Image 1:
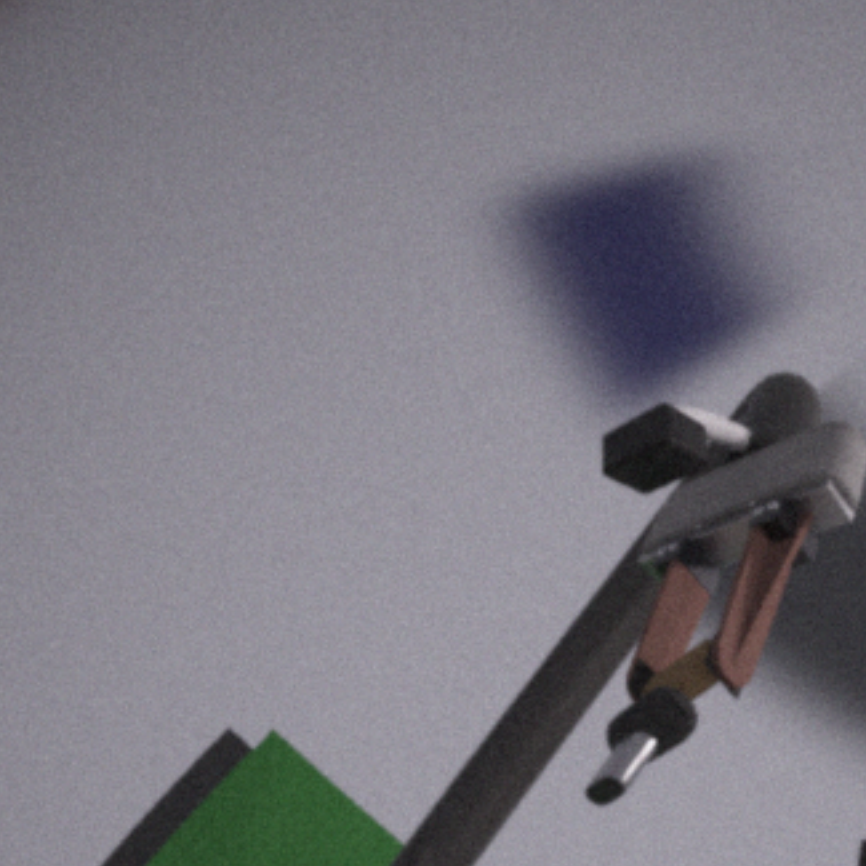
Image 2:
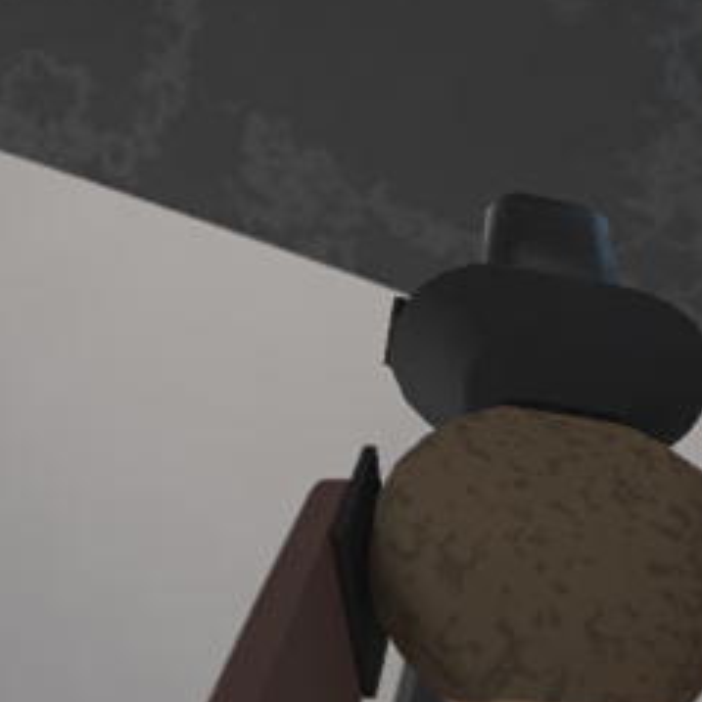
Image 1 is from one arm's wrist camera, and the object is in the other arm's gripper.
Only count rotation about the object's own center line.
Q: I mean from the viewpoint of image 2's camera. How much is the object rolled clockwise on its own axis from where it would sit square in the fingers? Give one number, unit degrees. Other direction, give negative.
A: 14

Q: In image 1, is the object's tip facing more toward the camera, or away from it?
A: Toward

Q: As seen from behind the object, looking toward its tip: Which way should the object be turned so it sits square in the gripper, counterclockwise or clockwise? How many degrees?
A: Counterclockwise, 14°
